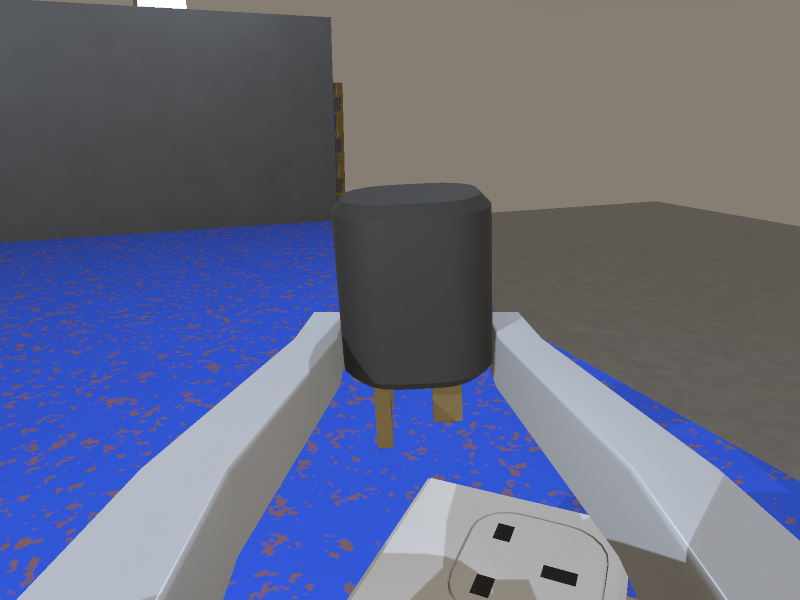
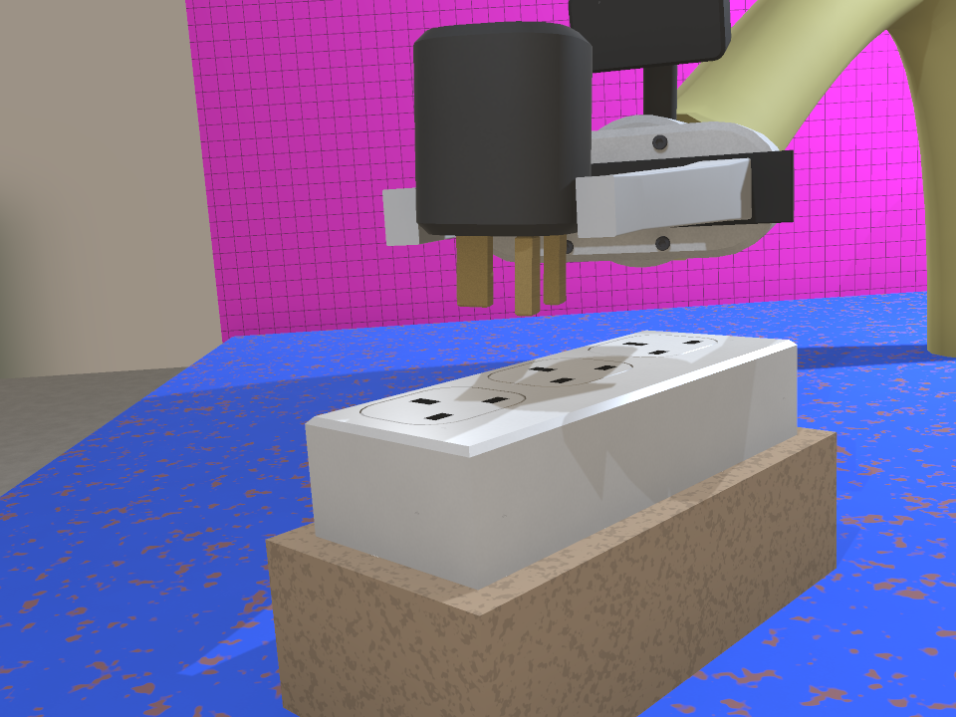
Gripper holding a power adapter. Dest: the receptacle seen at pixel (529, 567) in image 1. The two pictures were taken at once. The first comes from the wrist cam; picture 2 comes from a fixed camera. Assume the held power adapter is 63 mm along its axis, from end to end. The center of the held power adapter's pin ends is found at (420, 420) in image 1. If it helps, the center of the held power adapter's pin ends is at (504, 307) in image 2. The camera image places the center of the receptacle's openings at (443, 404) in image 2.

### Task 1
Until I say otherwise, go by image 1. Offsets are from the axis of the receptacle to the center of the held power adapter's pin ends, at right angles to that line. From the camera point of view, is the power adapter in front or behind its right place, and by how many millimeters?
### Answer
Behind, 18.9 mm
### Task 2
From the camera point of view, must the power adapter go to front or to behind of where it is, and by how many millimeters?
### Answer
To front, 18.9 mm
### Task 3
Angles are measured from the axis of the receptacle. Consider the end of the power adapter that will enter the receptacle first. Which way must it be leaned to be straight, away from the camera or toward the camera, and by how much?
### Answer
Toward the camera, 2°
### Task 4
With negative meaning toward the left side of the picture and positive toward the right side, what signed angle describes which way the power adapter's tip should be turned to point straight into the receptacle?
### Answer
-3°
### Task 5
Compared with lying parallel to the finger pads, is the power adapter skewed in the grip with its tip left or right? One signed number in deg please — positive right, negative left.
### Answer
3
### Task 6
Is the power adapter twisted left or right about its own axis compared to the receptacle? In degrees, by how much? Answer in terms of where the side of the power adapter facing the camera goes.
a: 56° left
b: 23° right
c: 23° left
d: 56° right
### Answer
b
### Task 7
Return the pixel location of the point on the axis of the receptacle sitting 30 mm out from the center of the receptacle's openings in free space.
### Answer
(537, 465)
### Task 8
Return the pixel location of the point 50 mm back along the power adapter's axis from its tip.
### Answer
(412, 245)
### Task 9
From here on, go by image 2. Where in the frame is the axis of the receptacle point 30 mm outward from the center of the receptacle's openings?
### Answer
(436, 297)
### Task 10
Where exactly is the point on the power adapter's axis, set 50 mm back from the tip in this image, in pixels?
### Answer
(503, 94)
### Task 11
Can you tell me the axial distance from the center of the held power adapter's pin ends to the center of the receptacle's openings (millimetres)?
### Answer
30.0 mm
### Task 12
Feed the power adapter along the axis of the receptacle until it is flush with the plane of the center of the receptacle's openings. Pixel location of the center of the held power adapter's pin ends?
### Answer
(511, 427)
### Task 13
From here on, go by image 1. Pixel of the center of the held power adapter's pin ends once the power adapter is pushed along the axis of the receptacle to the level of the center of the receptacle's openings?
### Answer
(419, 512)
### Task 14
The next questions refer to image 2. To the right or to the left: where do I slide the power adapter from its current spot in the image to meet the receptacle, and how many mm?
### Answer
To the left, 17.3 mm
